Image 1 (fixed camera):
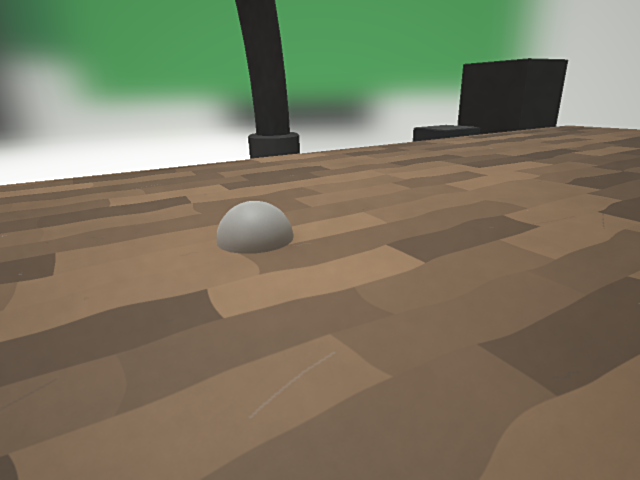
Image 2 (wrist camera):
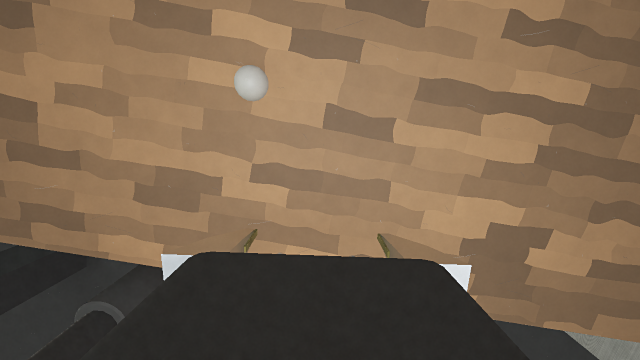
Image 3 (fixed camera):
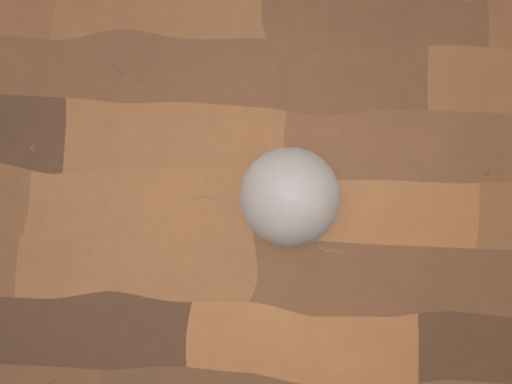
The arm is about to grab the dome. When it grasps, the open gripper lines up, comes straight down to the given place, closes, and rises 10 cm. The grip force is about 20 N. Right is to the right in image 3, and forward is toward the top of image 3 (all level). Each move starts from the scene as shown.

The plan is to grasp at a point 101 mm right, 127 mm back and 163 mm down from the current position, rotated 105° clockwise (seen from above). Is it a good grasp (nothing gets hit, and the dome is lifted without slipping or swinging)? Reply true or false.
false

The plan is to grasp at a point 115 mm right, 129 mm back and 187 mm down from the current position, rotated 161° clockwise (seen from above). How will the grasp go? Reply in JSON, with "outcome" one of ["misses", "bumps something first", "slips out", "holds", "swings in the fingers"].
{"outcome": "holds"}

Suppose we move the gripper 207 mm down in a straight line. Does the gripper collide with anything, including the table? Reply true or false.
true

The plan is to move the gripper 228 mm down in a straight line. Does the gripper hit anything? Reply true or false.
true

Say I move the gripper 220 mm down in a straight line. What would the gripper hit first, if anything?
The table
